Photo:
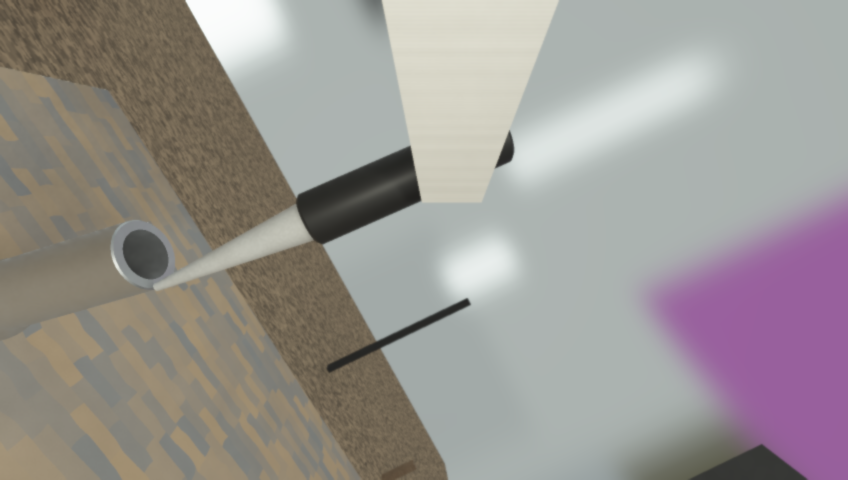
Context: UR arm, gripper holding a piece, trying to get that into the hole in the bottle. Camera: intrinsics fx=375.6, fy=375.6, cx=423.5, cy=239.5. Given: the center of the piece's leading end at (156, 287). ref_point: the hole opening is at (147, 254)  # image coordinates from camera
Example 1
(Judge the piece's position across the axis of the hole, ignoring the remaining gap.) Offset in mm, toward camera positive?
2 mm
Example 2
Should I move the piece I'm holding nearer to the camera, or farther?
I should move it farther.
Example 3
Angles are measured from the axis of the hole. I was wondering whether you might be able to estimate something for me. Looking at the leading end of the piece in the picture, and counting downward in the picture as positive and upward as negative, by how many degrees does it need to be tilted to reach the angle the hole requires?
-7°
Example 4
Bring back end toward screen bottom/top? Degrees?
Toward screen bottom, 7°
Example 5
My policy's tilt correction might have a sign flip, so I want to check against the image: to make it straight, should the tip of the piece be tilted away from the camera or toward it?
The tip should be tilted away from the camera.
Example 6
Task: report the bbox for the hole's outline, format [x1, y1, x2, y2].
[122, 229, 168, 279]
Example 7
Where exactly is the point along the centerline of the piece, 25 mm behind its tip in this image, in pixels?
(238, 251)
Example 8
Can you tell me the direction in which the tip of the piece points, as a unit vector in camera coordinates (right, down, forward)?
[-0.91, 0.41, -0.03]
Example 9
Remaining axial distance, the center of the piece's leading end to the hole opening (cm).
0.0 cm
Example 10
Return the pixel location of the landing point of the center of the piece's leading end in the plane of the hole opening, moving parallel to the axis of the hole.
(155, 287)
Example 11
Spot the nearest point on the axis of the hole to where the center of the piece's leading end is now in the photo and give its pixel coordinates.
(148, 254)
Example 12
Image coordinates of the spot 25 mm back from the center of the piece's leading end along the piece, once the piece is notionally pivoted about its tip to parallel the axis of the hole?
(236, 264)
